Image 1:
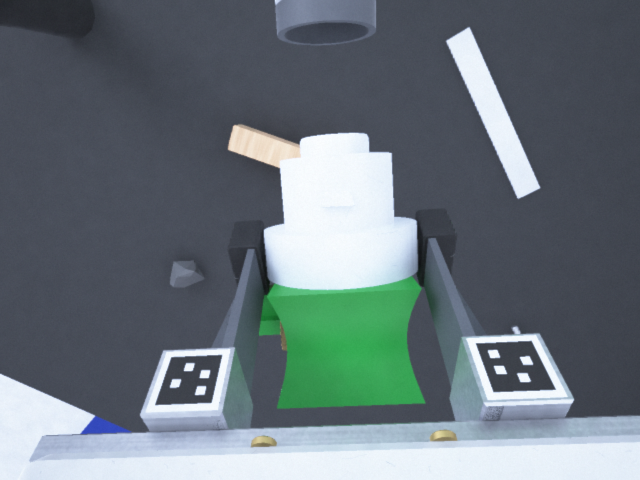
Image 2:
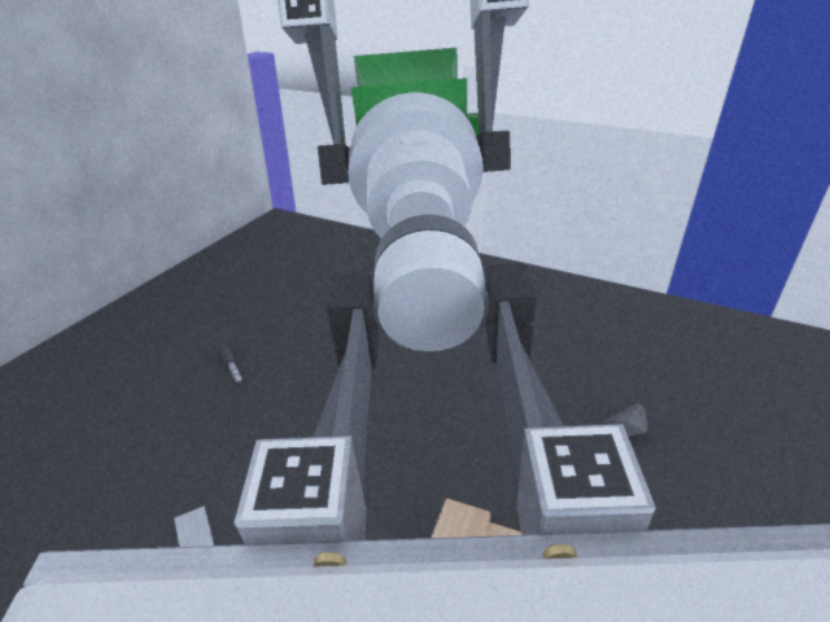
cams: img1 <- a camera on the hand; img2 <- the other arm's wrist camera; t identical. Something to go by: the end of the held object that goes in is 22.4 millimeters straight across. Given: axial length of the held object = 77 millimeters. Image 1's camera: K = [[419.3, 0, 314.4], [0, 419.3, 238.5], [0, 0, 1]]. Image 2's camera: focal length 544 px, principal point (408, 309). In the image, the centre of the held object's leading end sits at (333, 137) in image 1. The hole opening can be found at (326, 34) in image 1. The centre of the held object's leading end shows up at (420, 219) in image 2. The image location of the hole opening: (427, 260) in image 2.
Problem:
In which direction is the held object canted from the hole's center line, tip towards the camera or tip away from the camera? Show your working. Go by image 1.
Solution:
If it were straight, the held object would be seen about 90° from end-on
It's seen about 85° from end-on
Its back end leans 90 - 85 = 5° towards the camera, so its tip points away from the camera
Final answer: Away

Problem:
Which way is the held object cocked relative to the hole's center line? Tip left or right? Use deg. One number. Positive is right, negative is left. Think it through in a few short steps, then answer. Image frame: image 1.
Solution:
Tip at (333, 137)
50 mm back along its center line: (342, 286)
If it were straight, that would be at (339, 282)
The difference has a component of 3.6 px right
At about 2.88 px/mm, that's 3.6 / 2.88 = 1.2 mm
Its back end leans asin(1.2 / 50) = 1° that way, so its tip points left
Final answer: -1

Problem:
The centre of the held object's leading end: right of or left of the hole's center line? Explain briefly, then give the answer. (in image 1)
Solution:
Tip at (333, 137), hole at (326, 34)
Gap along the axis ≈ 30.4 mm
Pushed straight in, it lands at (330, 36)
Its miss has a component of 3.7 px right
Scale that way ≈ 3.27 px/mm
Offset = 3.7 / 3.27 = 1.1 mm
Final answer: Right

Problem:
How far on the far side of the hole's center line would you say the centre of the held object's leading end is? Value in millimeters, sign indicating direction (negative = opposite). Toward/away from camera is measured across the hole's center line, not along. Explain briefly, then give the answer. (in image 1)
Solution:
Image 1: tip at (333, 137), hole at (326, 34)
Image 2: tip at (420, 219), hole at (427, 260)
Let g be the gap along the axis, d the offset away from image 1's camera, and s the offset to the right in image 1
s ≈ 1.1 mm
In image 1 it looks 30.4 mm out along the axis: 0.98 g + 0.22 d = 30.4
In image 2 it looks 13.9 mm out along the axis: 0.55 g - 0.84 d + 0.01 s = 13.9
Solving: g = 30.3 mm, d = 3.3 mm
Final answer: +3.3
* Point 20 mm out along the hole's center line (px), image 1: (329, 103)
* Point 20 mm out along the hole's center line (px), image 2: (424, 225)
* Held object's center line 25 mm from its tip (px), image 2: (416, 181)
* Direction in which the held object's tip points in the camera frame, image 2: [0.05, 0.69, -0.73]
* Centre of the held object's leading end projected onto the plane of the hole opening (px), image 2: (423, 270)
